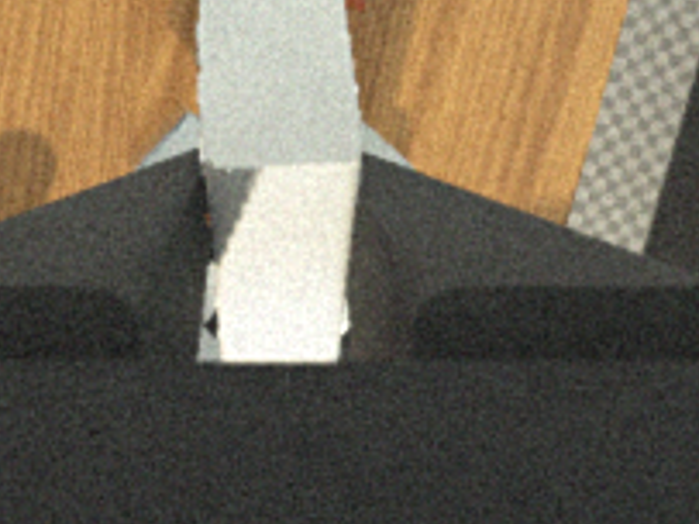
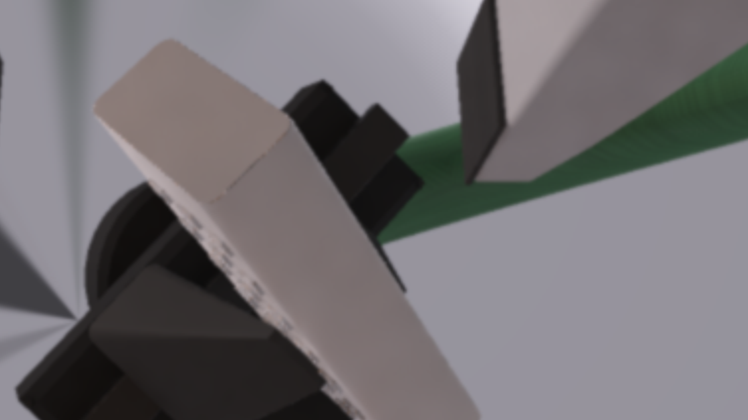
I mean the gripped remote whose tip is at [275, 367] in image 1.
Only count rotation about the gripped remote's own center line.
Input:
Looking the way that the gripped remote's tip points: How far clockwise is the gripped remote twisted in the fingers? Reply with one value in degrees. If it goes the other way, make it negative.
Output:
-4

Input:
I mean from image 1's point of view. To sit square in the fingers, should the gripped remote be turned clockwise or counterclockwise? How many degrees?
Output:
clockwise, 4°

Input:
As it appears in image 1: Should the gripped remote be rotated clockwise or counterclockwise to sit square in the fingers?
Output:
clockwise
